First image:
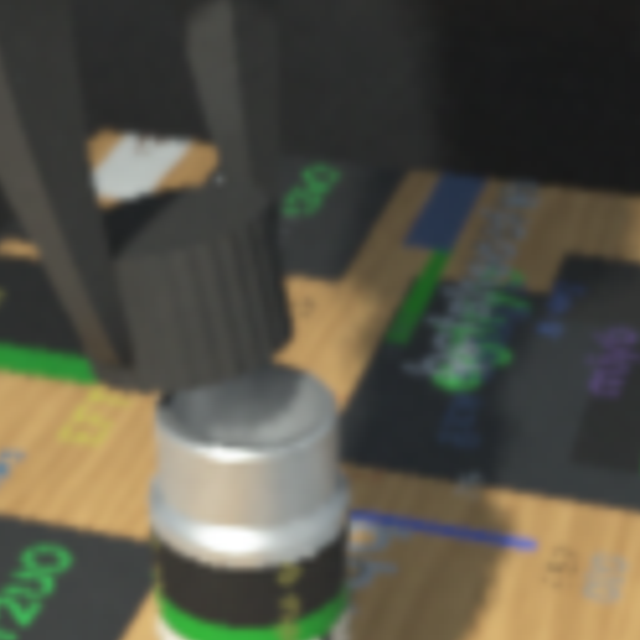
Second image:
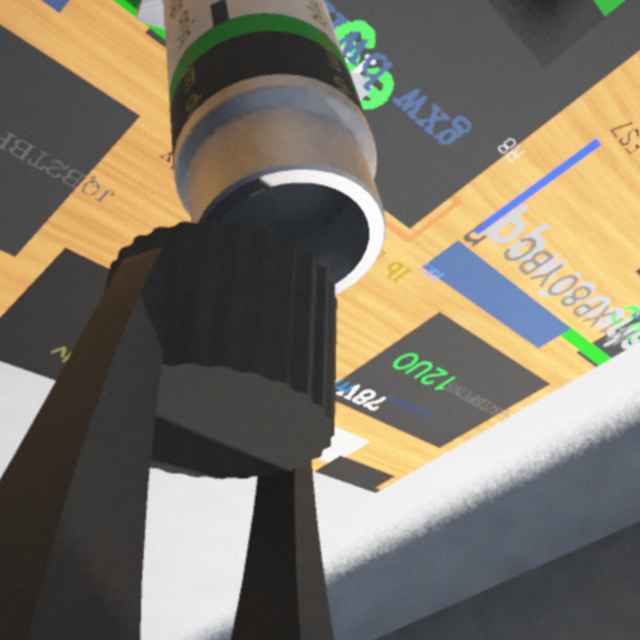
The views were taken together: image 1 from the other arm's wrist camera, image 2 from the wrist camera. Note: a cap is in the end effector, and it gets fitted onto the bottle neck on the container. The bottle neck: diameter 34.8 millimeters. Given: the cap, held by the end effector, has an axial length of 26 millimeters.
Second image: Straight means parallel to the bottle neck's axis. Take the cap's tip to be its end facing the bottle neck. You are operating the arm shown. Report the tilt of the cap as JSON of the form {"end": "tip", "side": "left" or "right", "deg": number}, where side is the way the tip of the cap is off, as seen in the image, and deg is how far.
{"end": "tip", "side": "right", "deg": 11.4}

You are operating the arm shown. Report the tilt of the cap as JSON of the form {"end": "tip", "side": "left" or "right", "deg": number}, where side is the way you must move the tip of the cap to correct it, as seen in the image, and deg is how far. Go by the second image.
{"end": "tip", "side": "left", "deg": 11.4}

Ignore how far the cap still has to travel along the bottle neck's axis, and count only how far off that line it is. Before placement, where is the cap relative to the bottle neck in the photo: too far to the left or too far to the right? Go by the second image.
It's too far to the left.

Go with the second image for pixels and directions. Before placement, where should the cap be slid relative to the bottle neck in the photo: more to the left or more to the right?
It should be slid more to the right.

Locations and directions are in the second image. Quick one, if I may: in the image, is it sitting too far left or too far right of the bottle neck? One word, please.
left

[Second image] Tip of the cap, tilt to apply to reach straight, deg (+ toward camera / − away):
-4.9°

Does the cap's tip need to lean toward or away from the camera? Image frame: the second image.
It needs to lean away from the camera.

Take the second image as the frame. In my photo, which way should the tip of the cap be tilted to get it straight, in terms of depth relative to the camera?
Away from the camera

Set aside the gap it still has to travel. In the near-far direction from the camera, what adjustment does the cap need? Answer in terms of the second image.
Move it nearer the camera.

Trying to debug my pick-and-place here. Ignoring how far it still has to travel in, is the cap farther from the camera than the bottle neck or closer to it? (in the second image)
Farther
